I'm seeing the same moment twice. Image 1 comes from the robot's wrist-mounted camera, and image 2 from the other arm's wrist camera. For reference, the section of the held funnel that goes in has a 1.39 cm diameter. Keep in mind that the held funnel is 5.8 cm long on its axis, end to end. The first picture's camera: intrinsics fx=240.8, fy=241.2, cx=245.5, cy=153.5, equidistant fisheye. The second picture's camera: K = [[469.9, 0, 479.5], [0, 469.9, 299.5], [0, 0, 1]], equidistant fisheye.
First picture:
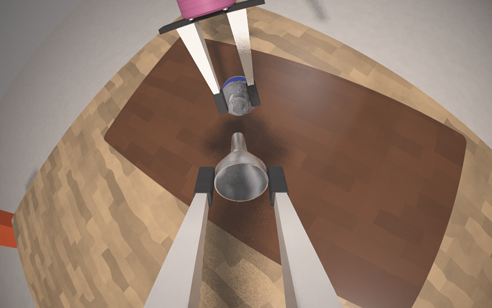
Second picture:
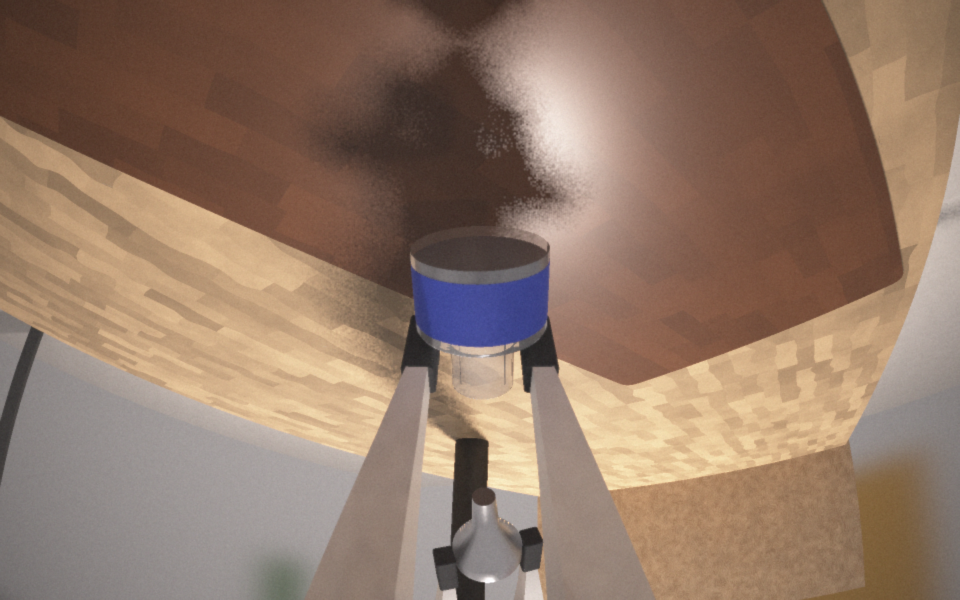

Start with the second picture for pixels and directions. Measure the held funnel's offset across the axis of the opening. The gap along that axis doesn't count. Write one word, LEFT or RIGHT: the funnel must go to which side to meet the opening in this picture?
RIGHT

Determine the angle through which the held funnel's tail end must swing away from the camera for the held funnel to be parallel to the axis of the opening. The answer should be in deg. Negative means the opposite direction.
-6

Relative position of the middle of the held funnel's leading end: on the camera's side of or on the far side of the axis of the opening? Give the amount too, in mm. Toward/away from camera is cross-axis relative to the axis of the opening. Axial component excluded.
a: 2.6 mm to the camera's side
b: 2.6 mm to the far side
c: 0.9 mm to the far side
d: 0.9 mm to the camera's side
b

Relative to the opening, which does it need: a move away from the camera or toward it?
toward

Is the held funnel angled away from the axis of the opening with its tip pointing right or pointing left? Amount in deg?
Left, 1 deg
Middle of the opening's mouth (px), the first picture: (238, 106)
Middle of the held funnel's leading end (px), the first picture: (237, 137)
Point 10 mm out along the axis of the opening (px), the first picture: (238, 109)
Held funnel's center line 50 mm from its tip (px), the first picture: (240, 175)
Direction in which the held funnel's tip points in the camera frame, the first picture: [-0.07, -0.61, 0.79]
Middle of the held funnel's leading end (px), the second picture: (483, 496)
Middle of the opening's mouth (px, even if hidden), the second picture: (483, 381)
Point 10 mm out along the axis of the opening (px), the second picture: (483, 402)
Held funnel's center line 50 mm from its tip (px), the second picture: (487, 546)
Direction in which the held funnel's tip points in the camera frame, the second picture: [-0.04, -0.86, -0.52]
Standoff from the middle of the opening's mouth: 69.6 mm
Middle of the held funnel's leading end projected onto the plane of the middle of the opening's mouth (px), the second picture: (480, 377)
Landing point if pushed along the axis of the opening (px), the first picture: (238, 108)

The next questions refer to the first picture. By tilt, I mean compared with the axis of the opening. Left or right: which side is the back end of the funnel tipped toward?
Right

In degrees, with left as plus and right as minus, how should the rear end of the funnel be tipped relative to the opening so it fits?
+3°
